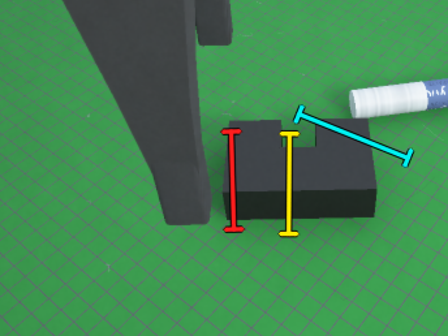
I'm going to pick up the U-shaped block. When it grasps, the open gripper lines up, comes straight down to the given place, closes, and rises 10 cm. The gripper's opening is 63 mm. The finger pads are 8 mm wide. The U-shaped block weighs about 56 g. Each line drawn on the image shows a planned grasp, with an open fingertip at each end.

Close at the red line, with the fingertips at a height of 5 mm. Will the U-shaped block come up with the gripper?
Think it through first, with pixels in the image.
Open fingertips: (231, 131) and (233, 229)
Way in: clear.
The fingers overlap it by 17 mm from their tips.
Width at the pads: 45 mm
Once gripped, the pads press on it head-on.
Weight: about 56 g
Center of mass: (299, 169), 34 mm horizontally from the middle of where it's gripped
The pads can hold that.
Answer: Yes.
